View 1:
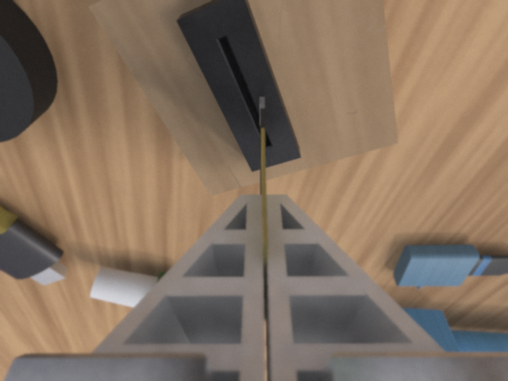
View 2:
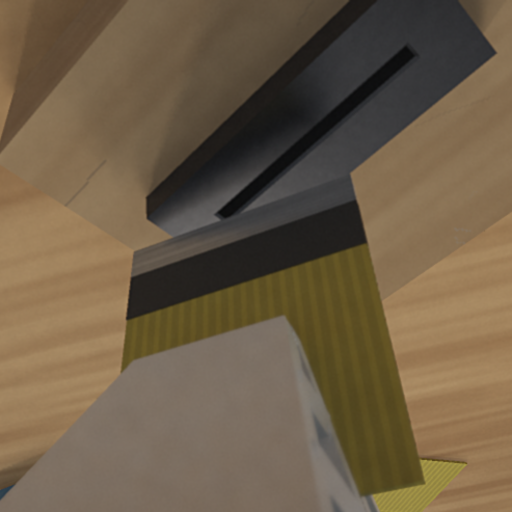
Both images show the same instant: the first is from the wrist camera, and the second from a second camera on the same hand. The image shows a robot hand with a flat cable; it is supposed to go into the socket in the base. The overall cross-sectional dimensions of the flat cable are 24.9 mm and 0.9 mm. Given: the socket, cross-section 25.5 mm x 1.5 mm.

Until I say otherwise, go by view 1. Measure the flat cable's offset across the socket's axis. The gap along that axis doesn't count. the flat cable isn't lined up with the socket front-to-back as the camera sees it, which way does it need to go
forward, toward the camera
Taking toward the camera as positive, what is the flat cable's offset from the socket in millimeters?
-9.6 mm
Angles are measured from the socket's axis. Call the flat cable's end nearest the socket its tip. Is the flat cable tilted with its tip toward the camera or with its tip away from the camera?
It's tilted 6° with its tip toward the camera.
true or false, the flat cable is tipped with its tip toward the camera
true
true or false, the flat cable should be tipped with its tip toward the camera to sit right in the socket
false
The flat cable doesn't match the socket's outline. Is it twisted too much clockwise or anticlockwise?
clockwise
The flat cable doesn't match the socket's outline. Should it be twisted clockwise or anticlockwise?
anticlockwise
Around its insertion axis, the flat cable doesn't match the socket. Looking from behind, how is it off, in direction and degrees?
Clockwise by 20°
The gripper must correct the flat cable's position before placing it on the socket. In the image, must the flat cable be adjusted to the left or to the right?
To the left
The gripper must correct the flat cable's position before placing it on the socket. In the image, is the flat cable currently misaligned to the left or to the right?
To the right
